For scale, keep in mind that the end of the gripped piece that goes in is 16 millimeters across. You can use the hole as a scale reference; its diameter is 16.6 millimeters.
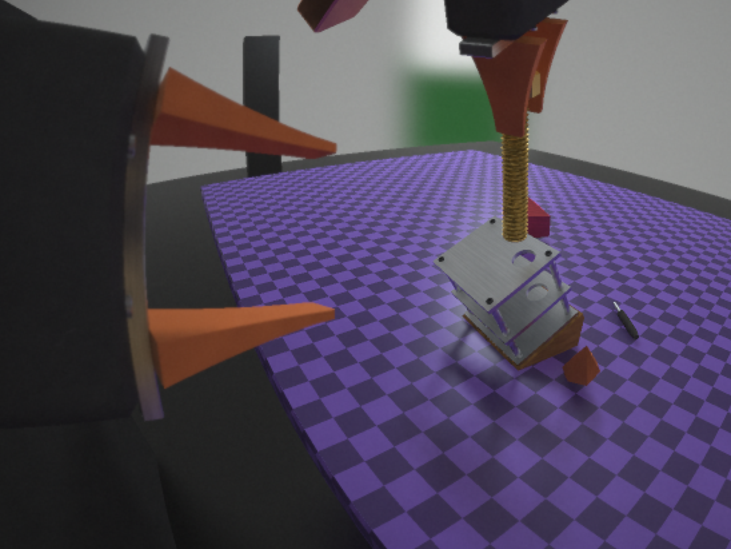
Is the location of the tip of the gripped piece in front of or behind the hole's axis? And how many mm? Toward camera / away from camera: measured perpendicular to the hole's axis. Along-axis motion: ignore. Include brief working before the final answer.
Tip at x=514, y=236, hole at x=523, y=258
Gap along the axis ≈ 19.3 mm
Pushed straight in, it lands at x=523, y=258
Its miss has a component of 0.0 px toward the viewer
Scale that way ≈ 0.97 px/mm
Offset = 0.0 / 0.97 = 0.0 mm
Final answer: 0.0 mm
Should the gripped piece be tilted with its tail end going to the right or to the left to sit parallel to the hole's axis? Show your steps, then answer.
Tip at x=514, y=236
50 mm back along its center line: x=515, y=161
If it were straight, that would be at x=487, y=170
The difference has a component of 29.0 px to the right
At about 1.75 px/mm, that's 29.0 / 1.75 = 16.6 mm
Its tail end leans asin(16.6 / 50) = 19° that way, so its tip points to the left
Final answer: left
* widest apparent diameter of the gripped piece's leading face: 23 px
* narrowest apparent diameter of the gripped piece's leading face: 12 px
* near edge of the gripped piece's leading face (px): x=517, y=242
